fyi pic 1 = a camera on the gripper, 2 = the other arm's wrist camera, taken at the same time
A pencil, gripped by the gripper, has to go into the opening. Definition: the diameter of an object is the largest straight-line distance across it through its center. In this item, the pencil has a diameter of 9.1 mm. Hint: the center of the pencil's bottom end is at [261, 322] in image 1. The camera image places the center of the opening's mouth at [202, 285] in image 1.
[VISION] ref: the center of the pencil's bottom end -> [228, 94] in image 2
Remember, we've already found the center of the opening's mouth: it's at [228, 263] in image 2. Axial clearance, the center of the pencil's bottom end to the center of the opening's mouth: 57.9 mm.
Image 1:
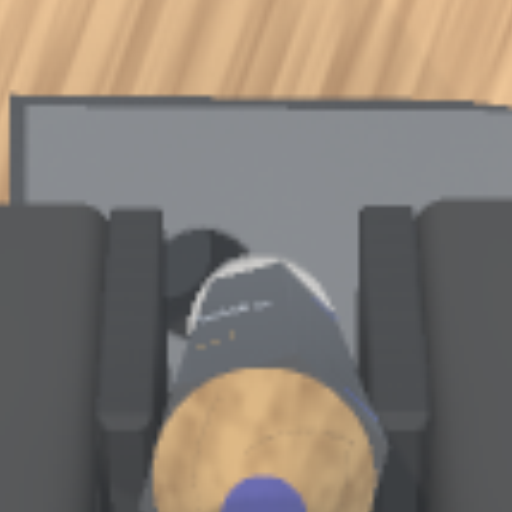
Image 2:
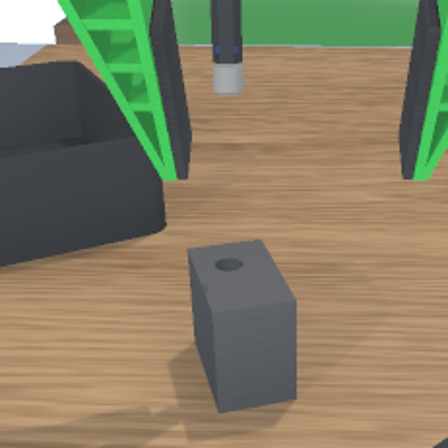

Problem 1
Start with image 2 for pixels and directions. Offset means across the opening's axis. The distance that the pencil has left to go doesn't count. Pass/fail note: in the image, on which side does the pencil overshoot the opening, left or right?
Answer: Right
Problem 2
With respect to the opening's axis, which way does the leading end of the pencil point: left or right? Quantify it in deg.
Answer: 0.8° left
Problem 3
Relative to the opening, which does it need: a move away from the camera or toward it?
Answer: toward
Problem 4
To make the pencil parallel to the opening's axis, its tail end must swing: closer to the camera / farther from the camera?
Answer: closer
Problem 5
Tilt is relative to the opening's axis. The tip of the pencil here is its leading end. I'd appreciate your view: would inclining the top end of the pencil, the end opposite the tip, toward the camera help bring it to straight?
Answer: Yes
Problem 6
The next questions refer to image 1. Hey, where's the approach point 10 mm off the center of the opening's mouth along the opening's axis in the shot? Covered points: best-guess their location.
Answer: [215, 297]
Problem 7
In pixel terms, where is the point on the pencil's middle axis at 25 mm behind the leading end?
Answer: [262, 352]
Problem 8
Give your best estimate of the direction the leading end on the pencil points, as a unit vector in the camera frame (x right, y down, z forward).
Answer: [0.08, -0.06, 0.99]
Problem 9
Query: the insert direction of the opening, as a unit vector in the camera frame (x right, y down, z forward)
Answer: [-0.04, -0.10, 0.99]
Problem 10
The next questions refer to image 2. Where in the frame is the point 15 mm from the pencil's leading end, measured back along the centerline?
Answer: [227, 43]
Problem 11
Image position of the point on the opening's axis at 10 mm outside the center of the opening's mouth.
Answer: [227, 237]
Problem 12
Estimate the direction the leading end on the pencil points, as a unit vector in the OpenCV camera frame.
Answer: [0.00, 0.92, 0.39]
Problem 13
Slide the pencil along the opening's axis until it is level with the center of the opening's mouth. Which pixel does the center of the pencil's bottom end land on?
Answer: [236, 259]
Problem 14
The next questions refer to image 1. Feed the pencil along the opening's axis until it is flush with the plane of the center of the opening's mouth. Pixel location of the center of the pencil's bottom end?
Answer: [176, 249]
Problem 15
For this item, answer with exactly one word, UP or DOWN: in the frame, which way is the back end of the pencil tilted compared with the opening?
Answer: UP
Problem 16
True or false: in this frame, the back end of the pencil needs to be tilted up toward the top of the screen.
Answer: False
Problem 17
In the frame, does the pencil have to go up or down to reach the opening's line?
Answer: It has to go down in the frame.
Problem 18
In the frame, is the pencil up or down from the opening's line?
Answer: It's up from the line in the frame.
